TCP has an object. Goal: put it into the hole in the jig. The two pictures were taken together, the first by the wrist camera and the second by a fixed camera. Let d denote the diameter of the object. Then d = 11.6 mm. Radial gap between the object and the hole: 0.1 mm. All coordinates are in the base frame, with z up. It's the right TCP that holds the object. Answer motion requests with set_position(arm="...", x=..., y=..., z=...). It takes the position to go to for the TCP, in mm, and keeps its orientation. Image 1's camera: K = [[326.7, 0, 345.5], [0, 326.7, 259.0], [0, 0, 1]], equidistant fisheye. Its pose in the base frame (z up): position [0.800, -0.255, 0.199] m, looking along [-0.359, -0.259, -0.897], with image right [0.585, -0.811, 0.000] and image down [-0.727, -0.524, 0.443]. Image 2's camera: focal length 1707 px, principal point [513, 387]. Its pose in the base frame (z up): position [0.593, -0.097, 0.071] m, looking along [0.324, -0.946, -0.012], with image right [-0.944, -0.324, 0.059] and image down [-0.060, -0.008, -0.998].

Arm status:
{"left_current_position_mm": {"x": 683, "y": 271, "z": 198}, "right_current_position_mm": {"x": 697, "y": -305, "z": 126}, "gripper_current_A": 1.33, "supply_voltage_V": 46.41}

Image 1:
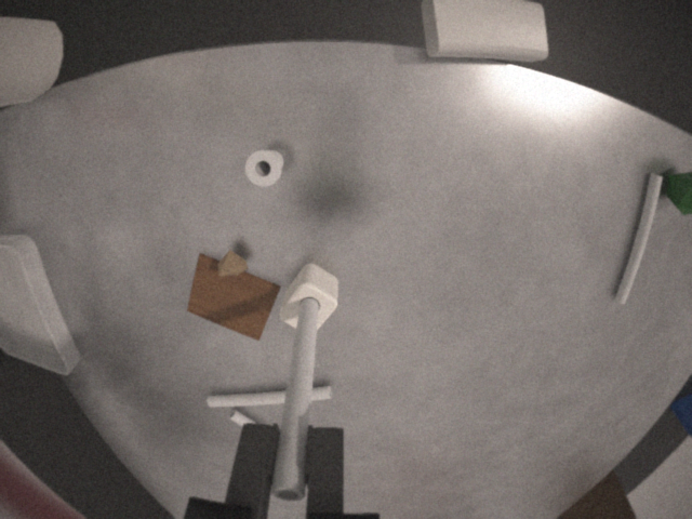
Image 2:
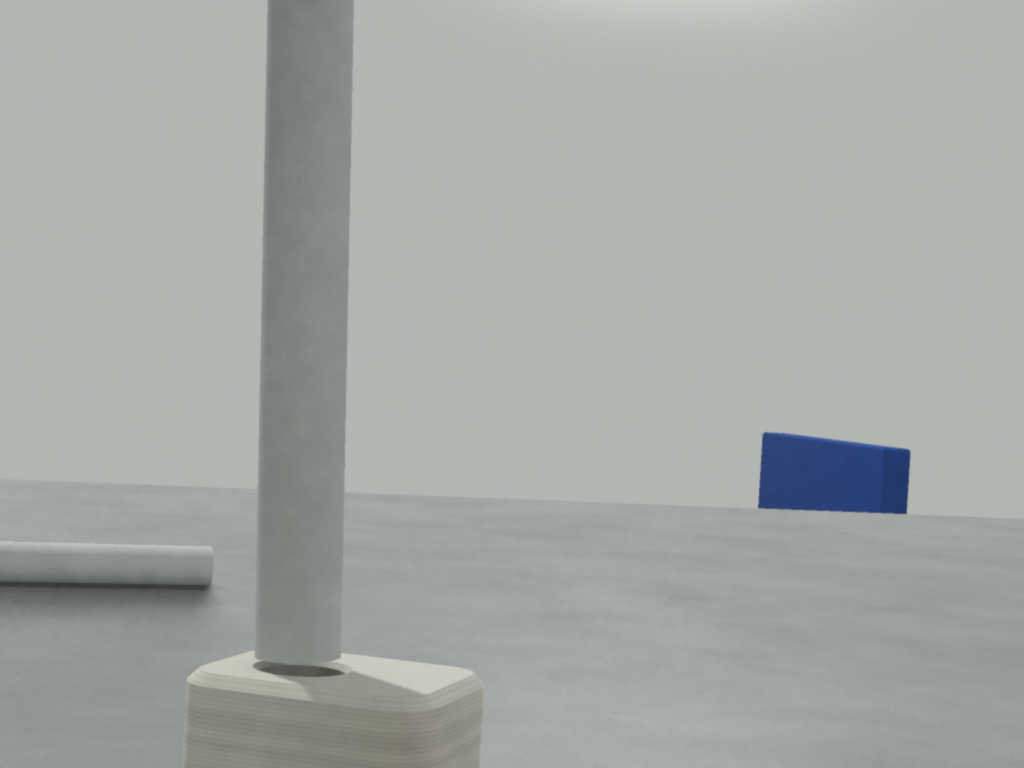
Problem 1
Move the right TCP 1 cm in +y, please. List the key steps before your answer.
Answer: Now at {"x": 697, "y": -305, "z": 126}
Move by {"x": 0, "y": 10, "z": 0}
x: 697 + 0 = 697
y: -305 + 10 = -295
z: 126 + 0 = 126
Answer: set_position(arm="right", x=697, y=-295, z=126)

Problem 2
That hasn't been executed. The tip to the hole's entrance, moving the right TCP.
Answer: set_position(arm="right", x=696, y=-305, z=125)
